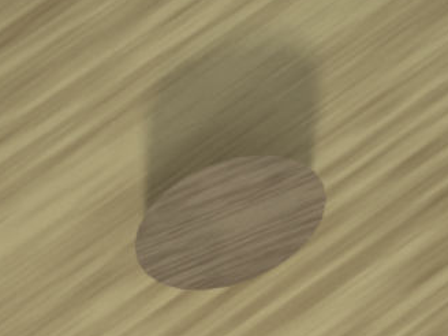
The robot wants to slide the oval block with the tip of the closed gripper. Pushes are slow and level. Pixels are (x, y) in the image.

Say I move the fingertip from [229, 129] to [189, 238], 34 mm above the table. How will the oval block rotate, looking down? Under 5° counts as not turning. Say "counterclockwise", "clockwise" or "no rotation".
counterclockwise
